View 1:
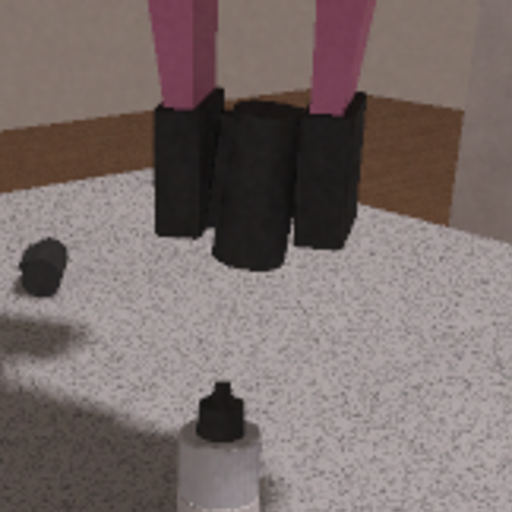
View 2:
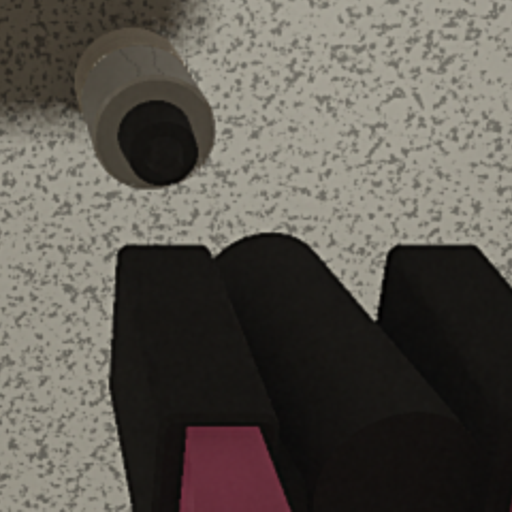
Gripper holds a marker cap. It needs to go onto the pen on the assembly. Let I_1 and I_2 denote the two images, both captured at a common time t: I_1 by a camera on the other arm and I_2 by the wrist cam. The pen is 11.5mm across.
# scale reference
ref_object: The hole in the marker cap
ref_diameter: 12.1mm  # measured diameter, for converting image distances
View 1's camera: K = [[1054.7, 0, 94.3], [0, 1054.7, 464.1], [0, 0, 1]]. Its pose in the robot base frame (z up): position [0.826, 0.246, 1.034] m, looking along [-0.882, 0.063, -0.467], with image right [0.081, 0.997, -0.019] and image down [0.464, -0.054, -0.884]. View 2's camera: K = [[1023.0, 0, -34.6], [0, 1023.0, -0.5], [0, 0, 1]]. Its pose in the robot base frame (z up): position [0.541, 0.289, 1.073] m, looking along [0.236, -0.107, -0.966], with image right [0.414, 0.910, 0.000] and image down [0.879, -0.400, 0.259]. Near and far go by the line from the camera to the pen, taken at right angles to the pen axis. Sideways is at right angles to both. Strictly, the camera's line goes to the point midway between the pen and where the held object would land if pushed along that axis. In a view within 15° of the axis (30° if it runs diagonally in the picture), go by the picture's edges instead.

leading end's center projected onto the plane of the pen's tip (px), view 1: (241, 388)
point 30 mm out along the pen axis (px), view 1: (228, 254)
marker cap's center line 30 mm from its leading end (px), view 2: (395, 482)
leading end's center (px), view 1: (247, 258)
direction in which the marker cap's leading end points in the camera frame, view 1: [-0.09, 0.84, 0.53]
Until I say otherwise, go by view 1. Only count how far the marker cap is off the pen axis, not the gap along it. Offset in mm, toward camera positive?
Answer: 2.7 mm
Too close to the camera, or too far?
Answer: Too close.
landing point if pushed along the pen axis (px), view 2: (201, 178)
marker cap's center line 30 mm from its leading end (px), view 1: (272, 113)
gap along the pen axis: 30.1 mm
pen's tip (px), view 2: (169, 167)
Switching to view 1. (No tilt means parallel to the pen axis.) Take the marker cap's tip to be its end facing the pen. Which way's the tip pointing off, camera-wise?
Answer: Away from the camera.
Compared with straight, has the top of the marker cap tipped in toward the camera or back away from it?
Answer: It has tipped 3 degrees in toward the camera.
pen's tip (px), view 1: (222, 383)
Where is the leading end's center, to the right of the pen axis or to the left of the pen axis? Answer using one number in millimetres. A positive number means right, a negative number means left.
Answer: 4.2
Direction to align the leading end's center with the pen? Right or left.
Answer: left
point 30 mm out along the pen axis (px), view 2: (220, 276)
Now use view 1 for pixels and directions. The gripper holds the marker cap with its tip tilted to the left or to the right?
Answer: The tip is tilted to the left.
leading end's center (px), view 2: (259, 290)
